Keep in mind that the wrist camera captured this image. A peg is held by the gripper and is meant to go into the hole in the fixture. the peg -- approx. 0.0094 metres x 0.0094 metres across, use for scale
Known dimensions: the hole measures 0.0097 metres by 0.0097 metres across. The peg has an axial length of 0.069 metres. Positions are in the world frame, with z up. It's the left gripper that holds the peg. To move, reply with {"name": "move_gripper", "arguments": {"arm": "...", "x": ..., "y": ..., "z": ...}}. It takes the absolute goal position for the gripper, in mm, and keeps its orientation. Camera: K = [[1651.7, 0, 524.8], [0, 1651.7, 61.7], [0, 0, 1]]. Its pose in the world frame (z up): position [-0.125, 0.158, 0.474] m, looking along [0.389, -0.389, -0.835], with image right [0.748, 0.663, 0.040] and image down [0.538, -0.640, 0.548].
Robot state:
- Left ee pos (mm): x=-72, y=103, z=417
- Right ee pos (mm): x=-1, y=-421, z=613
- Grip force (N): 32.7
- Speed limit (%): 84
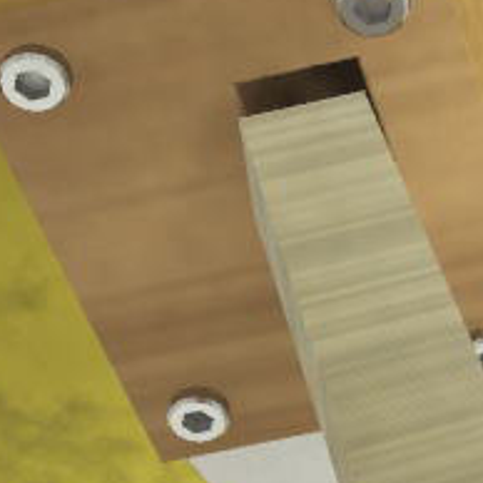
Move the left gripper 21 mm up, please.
{"name": "move_gripper", "arguments": {"arm": "left", "x": -72, "y": 103, "z": 438}}
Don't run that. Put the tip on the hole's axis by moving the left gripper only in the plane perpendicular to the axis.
{"name": "move_gripper", "arguments": {"arm": "left", "x": -72, "y": 103, "z": 417}}
